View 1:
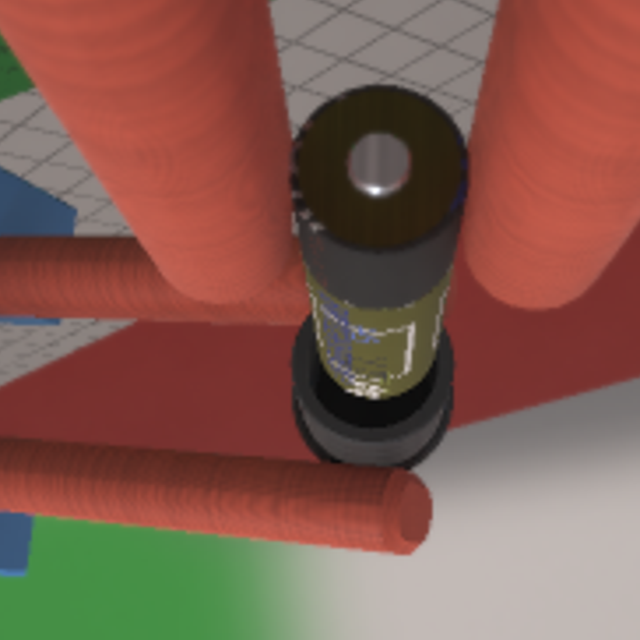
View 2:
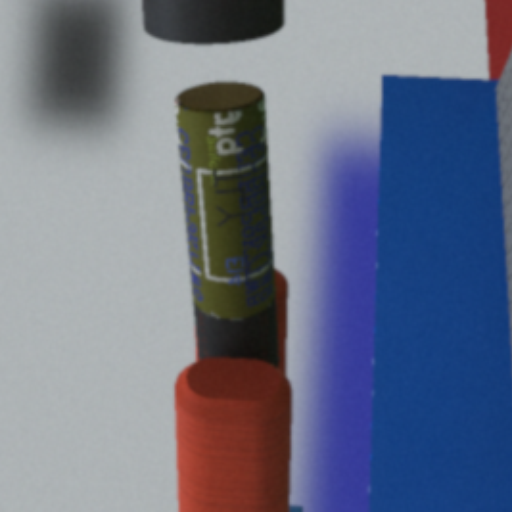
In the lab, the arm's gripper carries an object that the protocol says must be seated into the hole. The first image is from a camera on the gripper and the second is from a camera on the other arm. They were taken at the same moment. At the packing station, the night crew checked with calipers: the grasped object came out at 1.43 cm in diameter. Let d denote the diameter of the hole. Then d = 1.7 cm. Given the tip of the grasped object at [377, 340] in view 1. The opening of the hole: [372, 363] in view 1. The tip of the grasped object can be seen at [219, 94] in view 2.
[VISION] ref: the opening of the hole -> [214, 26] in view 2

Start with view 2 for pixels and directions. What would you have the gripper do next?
Tilt the object's tail end 2.2° to the left, pivoting on its tip. Then slide it straight in.
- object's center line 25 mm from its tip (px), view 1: [378, 272]
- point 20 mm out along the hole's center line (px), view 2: [218, 148]
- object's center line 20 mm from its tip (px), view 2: [227, 209]
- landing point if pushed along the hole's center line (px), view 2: [217, 25]
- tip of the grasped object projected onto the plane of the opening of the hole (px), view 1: [377, 360]
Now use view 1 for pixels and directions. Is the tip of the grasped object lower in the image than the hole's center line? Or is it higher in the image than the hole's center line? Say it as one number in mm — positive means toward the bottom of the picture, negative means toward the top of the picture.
-0.4
